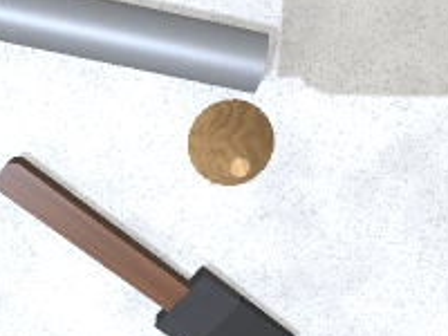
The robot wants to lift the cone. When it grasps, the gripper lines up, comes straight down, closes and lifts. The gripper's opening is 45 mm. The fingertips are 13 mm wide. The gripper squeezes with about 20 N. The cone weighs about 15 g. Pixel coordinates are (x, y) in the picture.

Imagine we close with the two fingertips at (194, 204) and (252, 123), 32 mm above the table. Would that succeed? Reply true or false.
true
